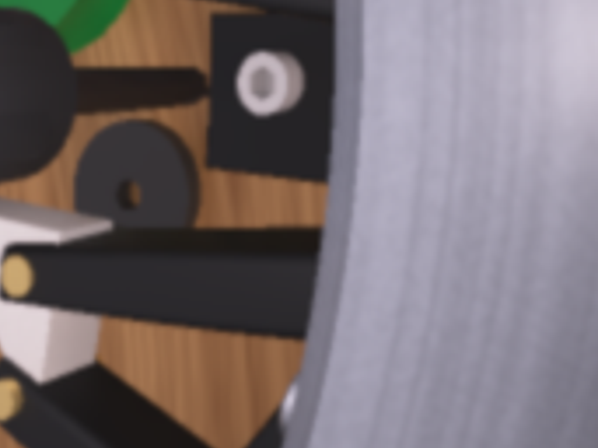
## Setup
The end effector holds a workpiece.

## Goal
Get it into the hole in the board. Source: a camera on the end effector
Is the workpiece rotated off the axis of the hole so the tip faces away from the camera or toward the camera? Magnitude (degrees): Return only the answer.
away, 5 degrees
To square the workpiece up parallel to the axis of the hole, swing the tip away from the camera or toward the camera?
toward
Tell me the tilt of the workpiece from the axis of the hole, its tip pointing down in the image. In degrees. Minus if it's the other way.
1
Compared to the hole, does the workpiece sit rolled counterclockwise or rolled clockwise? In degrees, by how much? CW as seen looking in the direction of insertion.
Unclear from this view: somewhere between 25 degrees clockwise and 5 degrees counterclockwise. A closer look or another angle would help.
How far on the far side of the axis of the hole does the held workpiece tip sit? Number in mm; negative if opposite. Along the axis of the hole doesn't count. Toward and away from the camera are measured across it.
-3
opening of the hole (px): (262, 83)
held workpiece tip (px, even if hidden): (195, 85)
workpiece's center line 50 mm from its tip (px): (64, 92)
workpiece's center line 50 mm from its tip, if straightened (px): (42, 100)
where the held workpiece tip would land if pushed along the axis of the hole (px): (272, 77)
